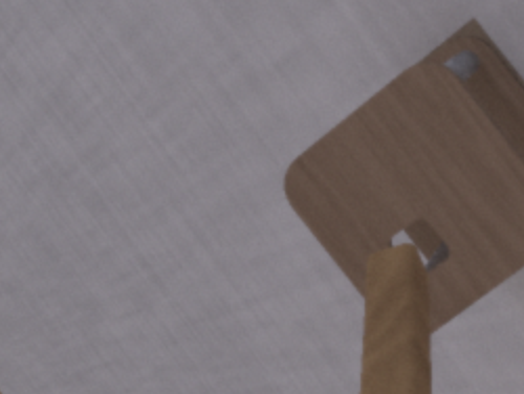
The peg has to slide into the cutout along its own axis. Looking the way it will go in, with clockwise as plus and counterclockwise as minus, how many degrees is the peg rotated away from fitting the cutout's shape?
+21°

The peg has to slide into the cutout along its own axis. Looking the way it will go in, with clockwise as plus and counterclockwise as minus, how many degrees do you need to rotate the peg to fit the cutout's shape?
-21°

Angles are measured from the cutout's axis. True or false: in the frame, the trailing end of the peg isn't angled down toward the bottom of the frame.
False

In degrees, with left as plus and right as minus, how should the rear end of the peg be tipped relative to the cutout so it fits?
+13°

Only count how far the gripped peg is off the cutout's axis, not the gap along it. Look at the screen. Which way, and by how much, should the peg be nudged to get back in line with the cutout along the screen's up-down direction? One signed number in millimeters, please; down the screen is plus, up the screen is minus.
+0.8 mm

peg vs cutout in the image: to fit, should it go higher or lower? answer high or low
low

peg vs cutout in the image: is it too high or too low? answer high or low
high
